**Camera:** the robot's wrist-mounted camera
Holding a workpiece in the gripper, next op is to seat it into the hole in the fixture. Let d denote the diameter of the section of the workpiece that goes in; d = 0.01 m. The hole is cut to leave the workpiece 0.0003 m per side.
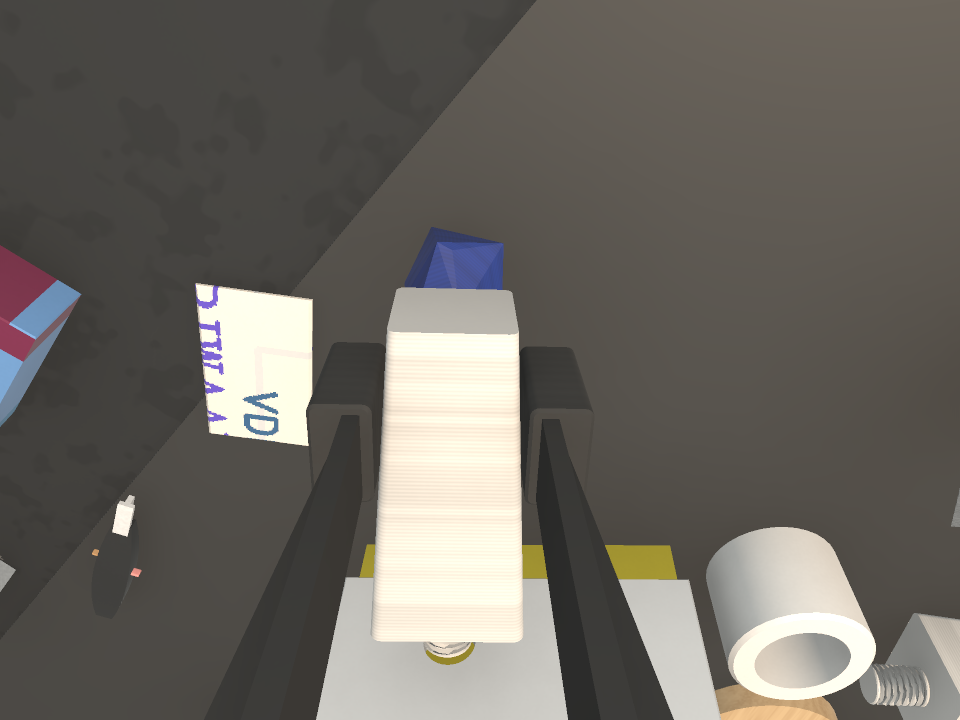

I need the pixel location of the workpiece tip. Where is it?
(447, 639)
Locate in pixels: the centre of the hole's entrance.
(449, 641)
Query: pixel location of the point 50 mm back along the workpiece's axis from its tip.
(451, 417)
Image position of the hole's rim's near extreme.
(452, 664)
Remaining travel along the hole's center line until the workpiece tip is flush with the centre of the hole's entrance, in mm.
3.7 mm
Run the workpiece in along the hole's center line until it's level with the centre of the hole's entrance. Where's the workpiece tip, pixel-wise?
(448, 650)
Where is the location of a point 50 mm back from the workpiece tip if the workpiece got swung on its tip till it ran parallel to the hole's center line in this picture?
(425, 444)
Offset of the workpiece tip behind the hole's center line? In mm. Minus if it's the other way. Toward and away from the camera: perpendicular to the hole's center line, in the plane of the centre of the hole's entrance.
-2.1
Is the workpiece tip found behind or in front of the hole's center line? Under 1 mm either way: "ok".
In front
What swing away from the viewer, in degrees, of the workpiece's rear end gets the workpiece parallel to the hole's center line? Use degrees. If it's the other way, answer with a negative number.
-8
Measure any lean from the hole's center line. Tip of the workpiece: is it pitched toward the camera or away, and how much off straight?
Toward, 8°
